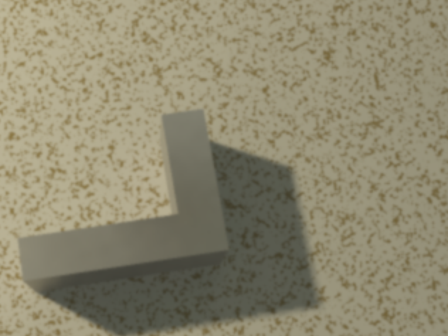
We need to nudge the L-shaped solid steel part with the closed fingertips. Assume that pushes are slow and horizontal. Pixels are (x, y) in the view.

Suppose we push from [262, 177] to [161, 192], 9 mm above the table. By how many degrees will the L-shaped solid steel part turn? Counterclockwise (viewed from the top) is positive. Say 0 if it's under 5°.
14
